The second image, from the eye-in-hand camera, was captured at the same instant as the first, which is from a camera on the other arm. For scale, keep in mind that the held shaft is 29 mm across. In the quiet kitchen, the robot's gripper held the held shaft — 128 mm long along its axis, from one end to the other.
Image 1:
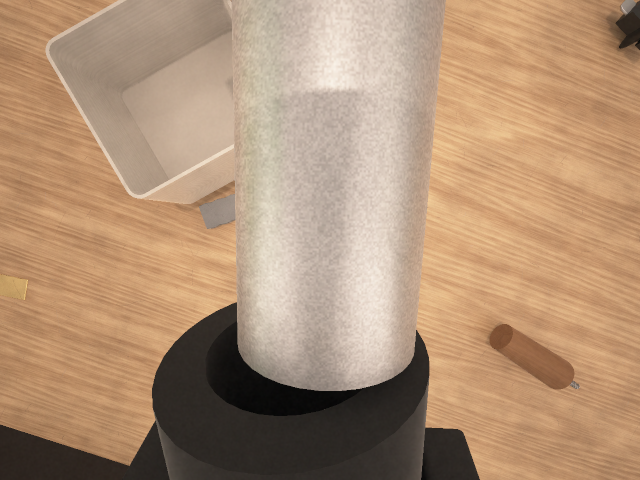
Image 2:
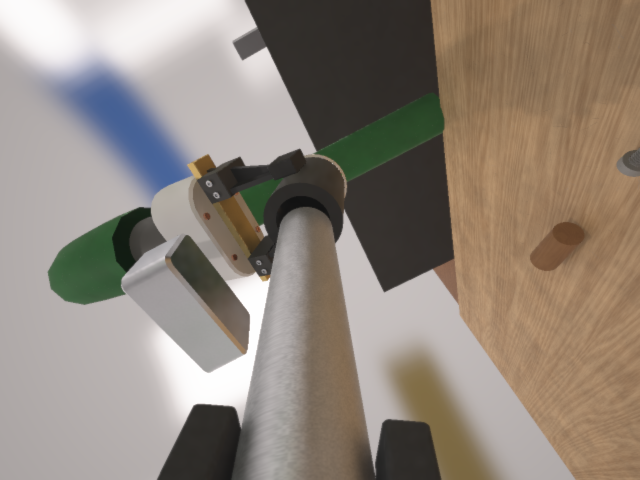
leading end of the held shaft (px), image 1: (326, 333)
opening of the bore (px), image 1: (297, 342)
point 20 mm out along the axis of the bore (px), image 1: (289, 231)
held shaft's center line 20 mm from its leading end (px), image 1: (330, 216)
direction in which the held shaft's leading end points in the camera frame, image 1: [-0.03, 0.99, 0.16]
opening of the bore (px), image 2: (303, 221)
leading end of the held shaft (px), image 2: (306, 231)
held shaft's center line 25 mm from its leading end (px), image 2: (306, 255)
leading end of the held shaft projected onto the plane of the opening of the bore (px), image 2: (306, 230)
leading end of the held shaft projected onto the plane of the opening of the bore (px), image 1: (326, 343)

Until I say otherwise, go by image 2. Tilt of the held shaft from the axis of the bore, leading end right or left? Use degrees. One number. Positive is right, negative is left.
-7

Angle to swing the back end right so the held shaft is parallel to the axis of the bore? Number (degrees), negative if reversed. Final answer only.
-7

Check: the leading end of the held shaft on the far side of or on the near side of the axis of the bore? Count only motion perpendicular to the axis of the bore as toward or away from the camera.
far side

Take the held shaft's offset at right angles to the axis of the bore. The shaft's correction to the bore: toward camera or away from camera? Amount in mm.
Toward camera, 4.2 mm.

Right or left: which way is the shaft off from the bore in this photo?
It's off to the right.

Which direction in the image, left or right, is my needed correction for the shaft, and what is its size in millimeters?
Left, 3.2 mm

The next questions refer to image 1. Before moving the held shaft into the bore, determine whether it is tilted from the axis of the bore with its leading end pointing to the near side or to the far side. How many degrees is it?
near side, 6°

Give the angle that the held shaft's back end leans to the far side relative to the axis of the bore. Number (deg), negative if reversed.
6

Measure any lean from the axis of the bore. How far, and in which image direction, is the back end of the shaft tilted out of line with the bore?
4° to the right
